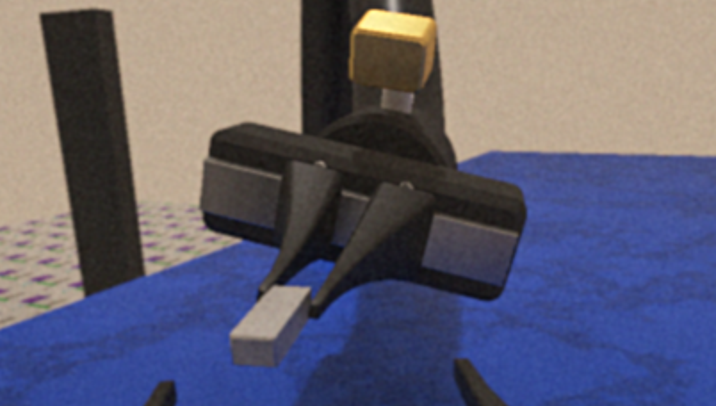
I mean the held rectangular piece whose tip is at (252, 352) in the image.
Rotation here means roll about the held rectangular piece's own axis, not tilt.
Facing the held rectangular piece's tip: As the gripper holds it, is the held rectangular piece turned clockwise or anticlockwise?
Anticlockwise

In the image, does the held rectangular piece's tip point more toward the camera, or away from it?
Toward

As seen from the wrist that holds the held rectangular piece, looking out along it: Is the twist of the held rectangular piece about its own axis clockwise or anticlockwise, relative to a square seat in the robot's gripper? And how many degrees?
13° clockwise

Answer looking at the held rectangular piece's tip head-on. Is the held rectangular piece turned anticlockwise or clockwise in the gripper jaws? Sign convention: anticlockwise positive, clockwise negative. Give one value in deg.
13
